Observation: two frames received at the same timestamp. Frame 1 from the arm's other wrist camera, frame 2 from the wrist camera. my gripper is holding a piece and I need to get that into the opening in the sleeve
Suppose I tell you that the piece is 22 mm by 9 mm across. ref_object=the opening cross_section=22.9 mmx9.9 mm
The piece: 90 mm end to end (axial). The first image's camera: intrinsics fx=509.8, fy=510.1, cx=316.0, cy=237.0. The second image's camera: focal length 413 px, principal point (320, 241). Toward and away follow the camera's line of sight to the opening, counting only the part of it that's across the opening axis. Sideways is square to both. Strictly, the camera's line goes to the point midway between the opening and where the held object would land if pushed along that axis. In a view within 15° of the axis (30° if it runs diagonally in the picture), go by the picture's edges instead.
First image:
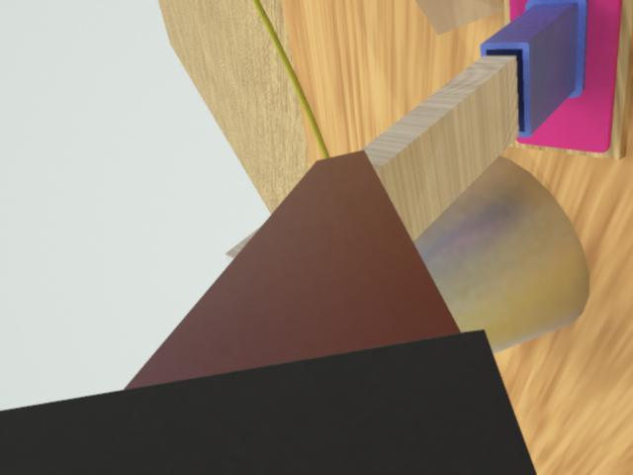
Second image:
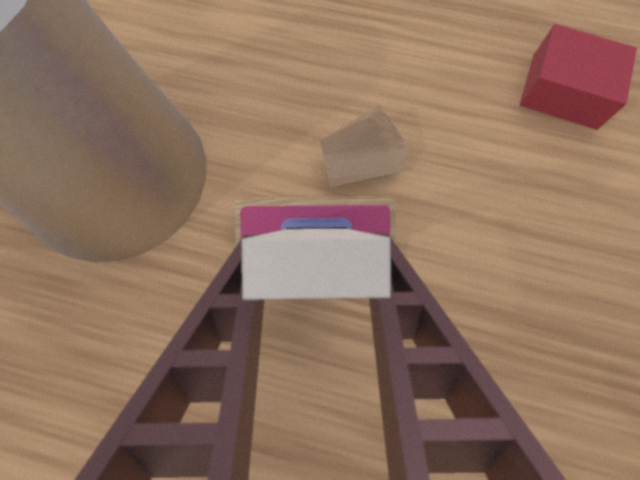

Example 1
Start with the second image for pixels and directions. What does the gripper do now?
It's lined up and straight, so push it straight in.
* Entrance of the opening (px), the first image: (505, 91)
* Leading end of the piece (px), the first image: (501, 96)
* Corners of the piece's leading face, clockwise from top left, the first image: (483, 55), (516, 55), (519, 135), (488, 132)
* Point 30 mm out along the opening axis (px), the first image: (446, 143)
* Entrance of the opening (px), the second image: (316, 240)
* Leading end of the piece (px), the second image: (316, 241)
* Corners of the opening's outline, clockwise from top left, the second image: (285, 227), (347, 227), (347, 253), (286, 254)
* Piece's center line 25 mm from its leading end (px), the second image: (316, 245)
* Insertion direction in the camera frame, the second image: [-0.01, -0.05, 1.00]
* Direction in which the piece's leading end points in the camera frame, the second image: [-0.01, -0.05, 1.00]
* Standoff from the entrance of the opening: 3 mm
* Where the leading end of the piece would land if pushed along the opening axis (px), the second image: (316, 241)
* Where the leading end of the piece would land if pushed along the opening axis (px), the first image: (506, 92)
